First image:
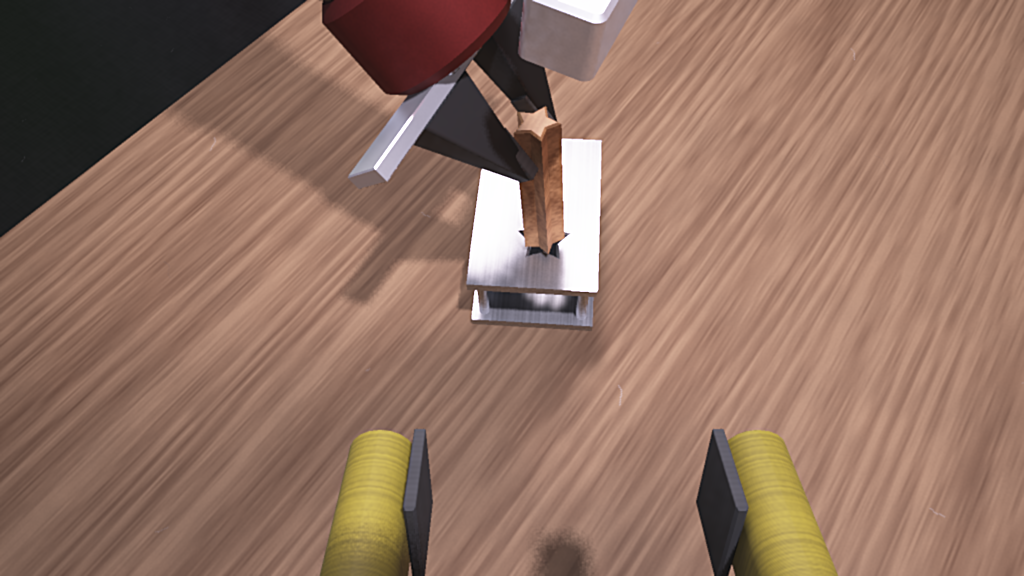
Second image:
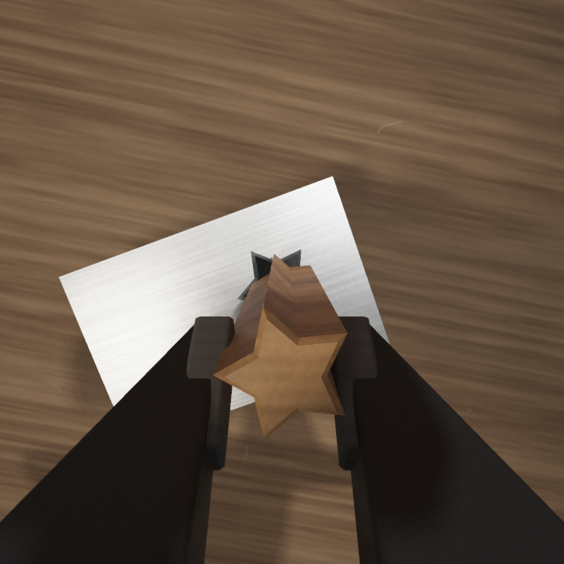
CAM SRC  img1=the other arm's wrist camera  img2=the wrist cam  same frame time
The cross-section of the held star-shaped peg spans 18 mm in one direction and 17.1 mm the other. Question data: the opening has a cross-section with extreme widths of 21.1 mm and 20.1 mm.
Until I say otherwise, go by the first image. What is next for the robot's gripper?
Tilt the held star-shaped peg's tail end 3° to the right, pivoting on its tip. Roll it 20° anticlockwise, as seen from its tail end. Move the held star-shaped peg 2.2 mm further from the camera. Then slide it straight in.
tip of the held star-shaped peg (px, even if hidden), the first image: (543, 238)
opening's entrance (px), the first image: (543, 239)
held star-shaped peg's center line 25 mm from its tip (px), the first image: (541, 202)
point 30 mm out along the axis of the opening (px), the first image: (544, 197)
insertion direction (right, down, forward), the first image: [0.03, 0.52, 0.85]
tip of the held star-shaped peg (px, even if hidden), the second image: (284, 283)
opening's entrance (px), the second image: (277, 284)
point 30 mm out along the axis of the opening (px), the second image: (275, 299)
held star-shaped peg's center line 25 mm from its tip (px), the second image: (284, 301)
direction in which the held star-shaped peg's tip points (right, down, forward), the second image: [0.00, -0.16, 0.99]
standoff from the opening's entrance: 3.4 mm
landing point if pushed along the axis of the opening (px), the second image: (283, 282)
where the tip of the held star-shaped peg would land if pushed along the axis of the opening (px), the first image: (543, 242)
